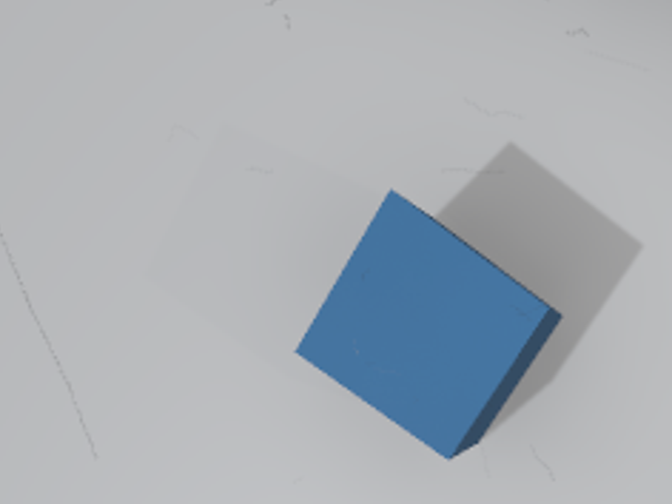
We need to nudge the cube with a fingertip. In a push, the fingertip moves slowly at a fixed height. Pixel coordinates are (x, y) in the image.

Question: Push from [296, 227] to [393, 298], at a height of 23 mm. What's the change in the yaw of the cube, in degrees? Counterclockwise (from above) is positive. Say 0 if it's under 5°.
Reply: 0

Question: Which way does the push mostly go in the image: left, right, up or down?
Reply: right
